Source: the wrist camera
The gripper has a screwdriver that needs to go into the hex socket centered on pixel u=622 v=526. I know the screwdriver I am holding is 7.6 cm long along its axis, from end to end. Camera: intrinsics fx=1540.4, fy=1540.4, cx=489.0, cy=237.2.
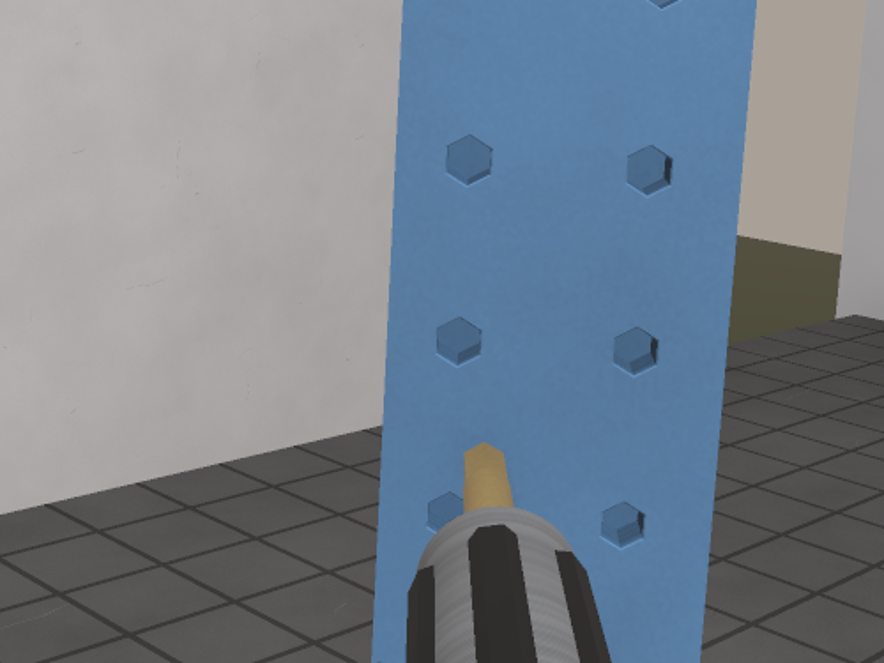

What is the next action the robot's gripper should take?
Tilt the screwdriver's tail end 2° to the left, pivoting on its tip. Twist it 2° clockwise, as seen from its tail end. Shift the screwdriver 1.5 cm to the right and 1.0 cm further from the camera. Then push it straight in.
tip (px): [483, 462]
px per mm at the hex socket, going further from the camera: 8.4
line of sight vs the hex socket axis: 21°
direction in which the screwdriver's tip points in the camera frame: [-0.04, -0.16, 0.99]
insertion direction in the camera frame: [0.00, -0.17, 0.99]
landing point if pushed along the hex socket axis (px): [483, 462]
